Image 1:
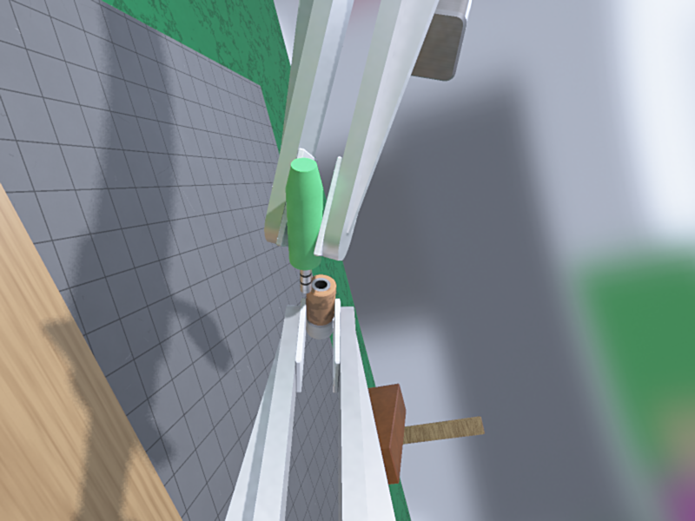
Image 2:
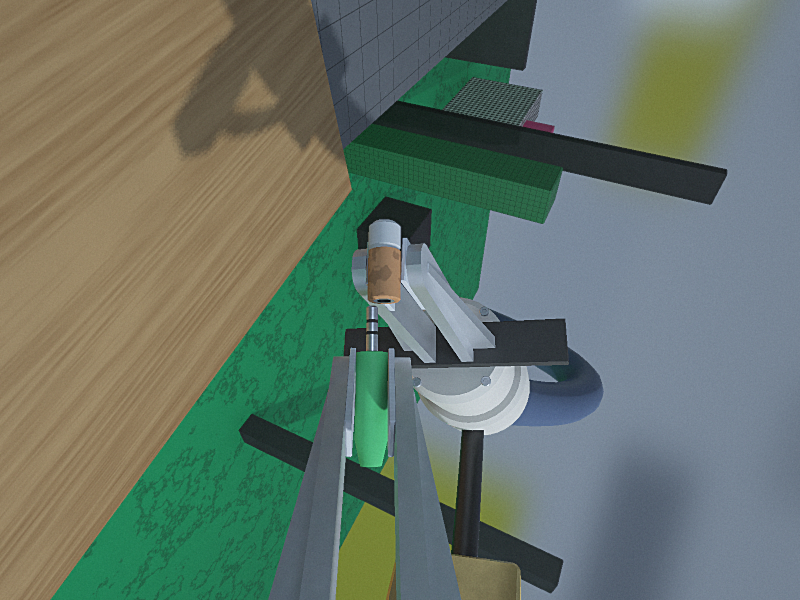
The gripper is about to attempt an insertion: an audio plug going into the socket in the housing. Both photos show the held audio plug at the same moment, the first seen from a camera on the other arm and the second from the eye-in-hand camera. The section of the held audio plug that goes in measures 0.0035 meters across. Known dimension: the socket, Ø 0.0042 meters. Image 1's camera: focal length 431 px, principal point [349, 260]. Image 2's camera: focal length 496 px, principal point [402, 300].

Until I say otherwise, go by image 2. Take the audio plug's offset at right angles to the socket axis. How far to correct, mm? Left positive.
-3 mm

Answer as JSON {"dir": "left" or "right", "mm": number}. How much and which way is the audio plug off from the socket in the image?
{"dir": "left", "mm": 3}

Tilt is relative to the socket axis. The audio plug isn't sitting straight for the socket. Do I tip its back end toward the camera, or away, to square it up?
Toward

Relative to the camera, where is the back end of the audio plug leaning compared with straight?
Away from the camera

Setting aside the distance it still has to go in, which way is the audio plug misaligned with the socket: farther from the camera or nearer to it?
Farther

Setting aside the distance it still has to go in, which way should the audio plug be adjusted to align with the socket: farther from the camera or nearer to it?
Nearer

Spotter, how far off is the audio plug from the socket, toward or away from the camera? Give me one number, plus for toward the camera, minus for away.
-5 mm
